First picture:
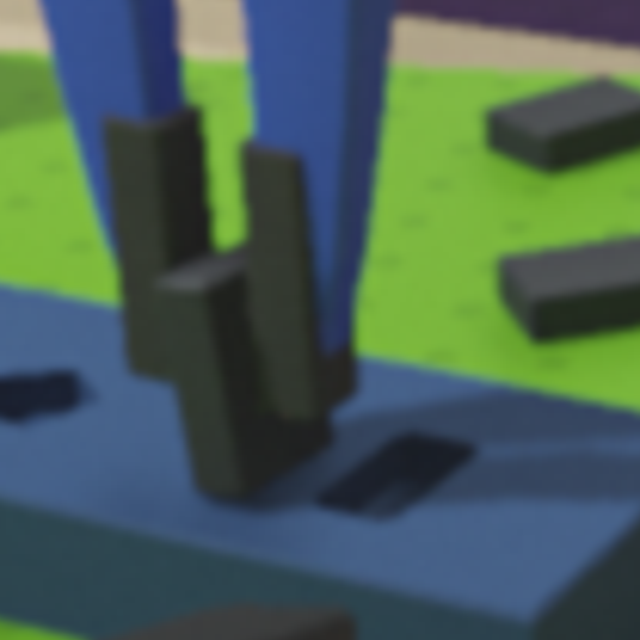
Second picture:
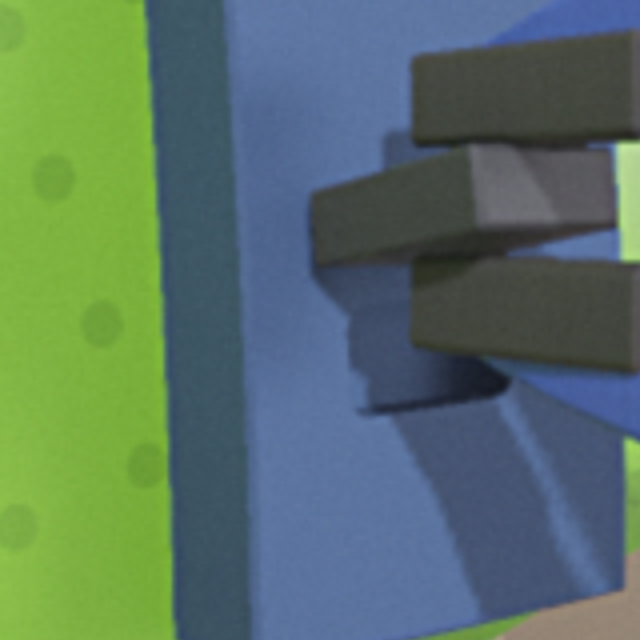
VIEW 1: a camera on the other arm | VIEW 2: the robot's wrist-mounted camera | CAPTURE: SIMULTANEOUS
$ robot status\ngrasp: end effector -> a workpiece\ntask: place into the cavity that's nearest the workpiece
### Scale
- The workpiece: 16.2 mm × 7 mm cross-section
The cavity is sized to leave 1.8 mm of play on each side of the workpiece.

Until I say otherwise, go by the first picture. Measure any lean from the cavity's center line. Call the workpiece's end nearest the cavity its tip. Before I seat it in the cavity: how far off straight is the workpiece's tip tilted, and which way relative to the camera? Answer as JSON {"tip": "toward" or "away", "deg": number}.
{"tip": "toward", "deg": 7.5}
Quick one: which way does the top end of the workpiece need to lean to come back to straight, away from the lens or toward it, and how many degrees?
Toward the lens, 7.5°
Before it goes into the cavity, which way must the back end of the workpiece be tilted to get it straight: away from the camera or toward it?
The back end must be tilted 7.5° toward the camera.
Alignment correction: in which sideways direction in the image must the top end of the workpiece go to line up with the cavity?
Right
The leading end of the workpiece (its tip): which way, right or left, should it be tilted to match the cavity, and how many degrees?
Left, 5.9°
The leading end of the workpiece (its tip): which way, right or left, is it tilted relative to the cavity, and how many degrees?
Right, 5.9°
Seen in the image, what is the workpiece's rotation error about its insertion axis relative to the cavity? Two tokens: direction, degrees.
clockwise 3.6
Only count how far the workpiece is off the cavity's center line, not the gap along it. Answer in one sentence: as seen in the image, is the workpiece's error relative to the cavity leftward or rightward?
Its error is leftward.
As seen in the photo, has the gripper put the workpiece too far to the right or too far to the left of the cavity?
It has put it too far to the left.
